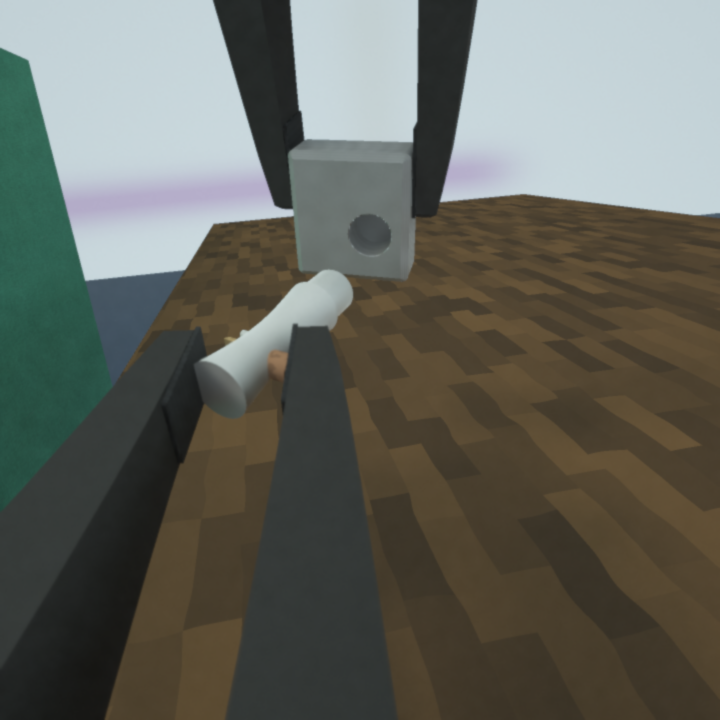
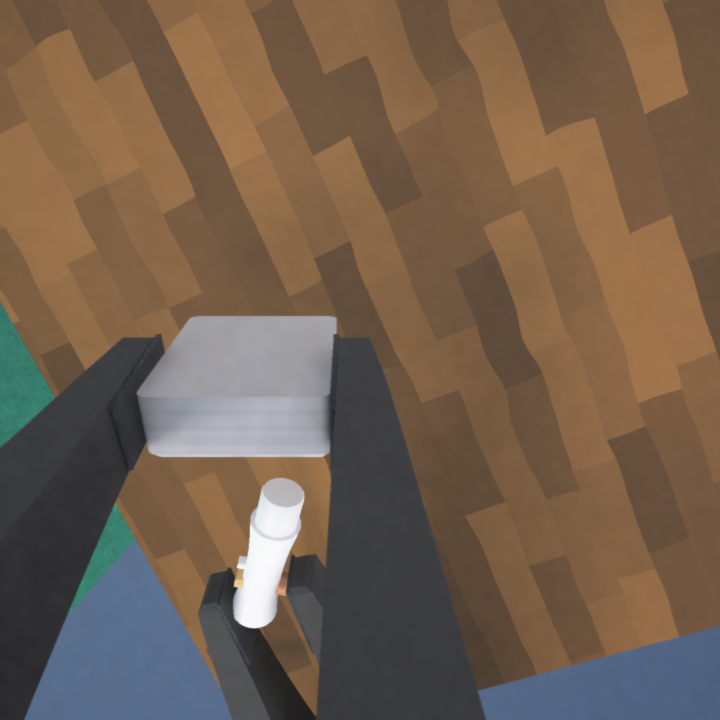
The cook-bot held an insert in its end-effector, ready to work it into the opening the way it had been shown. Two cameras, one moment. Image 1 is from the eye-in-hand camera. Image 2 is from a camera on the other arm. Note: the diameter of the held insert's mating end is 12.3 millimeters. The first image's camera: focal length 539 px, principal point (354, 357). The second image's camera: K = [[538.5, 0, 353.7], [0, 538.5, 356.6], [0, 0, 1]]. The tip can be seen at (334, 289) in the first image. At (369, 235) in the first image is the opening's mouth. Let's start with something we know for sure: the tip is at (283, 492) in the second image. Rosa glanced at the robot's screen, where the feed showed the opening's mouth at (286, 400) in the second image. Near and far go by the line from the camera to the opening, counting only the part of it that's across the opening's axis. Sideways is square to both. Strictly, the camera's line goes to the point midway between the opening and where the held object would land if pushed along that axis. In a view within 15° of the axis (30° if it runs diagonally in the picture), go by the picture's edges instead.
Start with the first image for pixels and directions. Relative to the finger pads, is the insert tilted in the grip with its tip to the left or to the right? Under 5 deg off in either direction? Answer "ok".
right
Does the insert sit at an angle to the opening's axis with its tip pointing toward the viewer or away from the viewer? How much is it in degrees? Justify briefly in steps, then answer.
If it were straight, the insert would be seen about 32° from end-on
It's seen about 41° from end-on
Its tail end leans 41 - 32 = 9° away from the viewer, so its tip points toward the viewer
Answer: 9 deg toward
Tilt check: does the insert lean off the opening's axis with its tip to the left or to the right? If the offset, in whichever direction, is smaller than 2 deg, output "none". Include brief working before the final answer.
Tip at (334, 289)
30 mm back along its center line: (271, 343)
If it were straight, that would be at (300, 347)
The difference has a component of 26.8 px to the left
At about 4.25 px/mm, that's 26.8 / 4.25 = 6.3 mm
Its tail end leans asin(6.3 / 30) = 12° that way, so its tip points to the right
Answer: right
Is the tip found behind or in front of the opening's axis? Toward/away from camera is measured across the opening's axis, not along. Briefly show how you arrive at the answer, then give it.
The first image: tip at (334, 289), opening at (369, 235)
The second image: tip at (283, 492), opening at (286, 400)
Let g be the gap along the axis, d the offset away from the first image's camera, and s the offset to the right in the first image
s ≈ -1.0 mm
In the first image it looks 17.4 mm out along the axis: 0.42 g + 0.91 d + 0.01 s = 17.4
In the second image it looks 25.7 mm out along the axis: 0.86 g - 0.48 d - 0.18 s = 25.7
Solving: g = 32.1 mm, d = 4.3 mm
Answer: behind
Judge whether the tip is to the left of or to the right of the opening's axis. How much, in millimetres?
1.0 mm left
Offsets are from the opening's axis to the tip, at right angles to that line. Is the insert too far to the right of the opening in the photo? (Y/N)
N
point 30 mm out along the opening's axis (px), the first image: (346, 276)
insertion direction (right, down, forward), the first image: [0.24, -0.56, 0.80]
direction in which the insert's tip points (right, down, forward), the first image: [0.47, -0.52, 0.71]
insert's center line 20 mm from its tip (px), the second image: (270, 542)
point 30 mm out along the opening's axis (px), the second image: (292, 494)
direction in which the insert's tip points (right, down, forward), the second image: [0.25, -0.86, -0.45]
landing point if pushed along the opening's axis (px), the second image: (276, 394)
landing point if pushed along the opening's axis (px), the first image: (360, 244)
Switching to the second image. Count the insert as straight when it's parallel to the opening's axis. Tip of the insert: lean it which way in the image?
Left
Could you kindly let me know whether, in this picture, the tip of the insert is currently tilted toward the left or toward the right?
The tip is tilted toward the right.
